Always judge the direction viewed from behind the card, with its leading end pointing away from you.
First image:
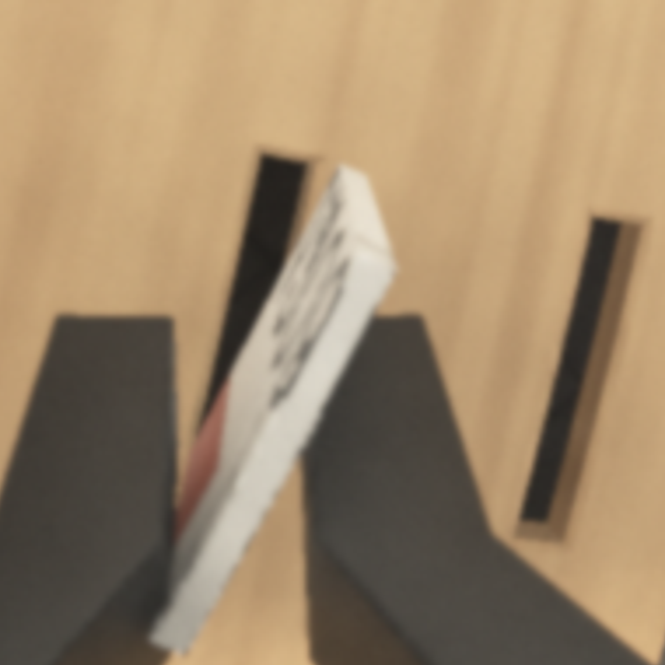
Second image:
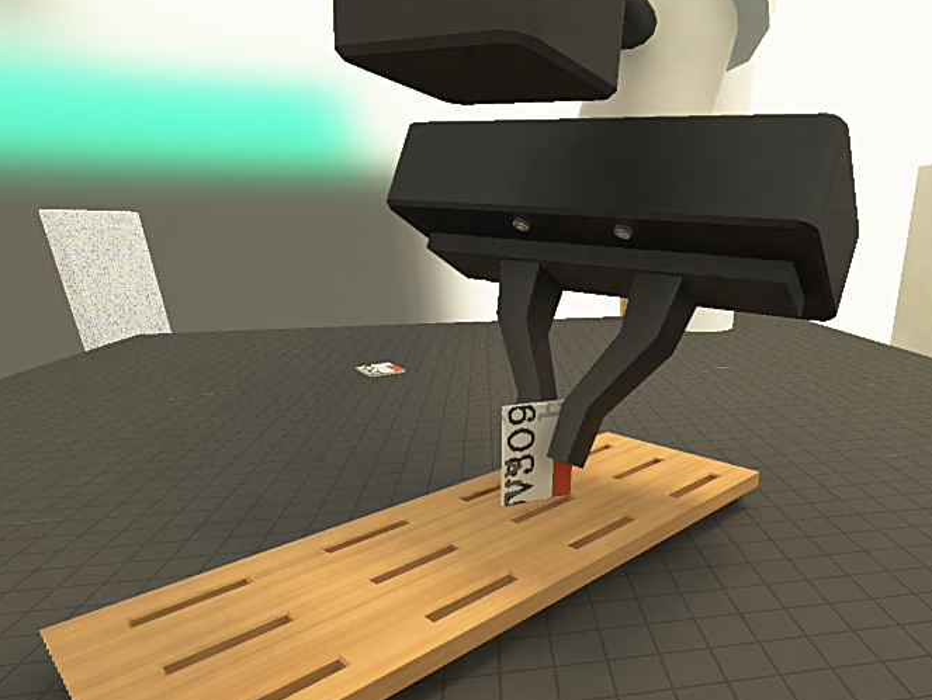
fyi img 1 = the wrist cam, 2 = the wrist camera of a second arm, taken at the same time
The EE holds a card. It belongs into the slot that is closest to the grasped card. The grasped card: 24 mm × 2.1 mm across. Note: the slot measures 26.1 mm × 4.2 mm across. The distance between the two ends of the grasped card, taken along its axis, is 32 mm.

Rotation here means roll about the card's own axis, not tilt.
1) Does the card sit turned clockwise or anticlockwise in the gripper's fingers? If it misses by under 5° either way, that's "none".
clockwise
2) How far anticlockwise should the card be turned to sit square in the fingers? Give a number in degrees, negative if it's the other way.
26
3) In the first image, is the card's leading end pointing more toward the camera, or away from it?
away
